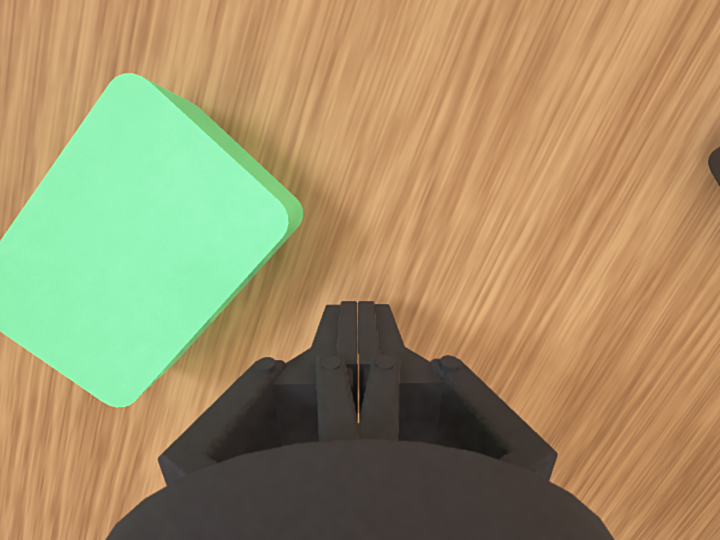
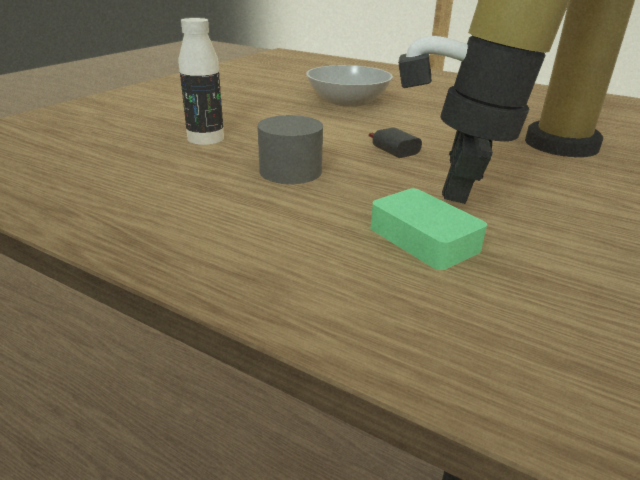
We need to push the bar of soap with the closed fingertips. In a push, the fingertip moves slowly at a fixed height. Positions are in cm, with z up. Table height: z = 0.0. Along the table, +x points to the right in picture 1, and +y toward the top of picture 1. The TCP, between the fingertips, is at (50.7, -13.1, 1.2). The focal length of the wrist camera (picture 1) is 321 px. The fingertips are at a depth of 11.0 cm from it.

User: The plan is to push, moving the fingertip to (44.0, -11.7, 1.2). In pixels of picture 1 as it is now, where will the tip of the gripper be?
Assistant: (154, 292)

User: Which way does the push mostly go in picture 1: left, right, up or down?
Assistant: left

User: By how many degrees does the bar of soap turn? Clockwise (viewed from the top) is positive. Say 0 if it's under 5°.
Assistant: 28
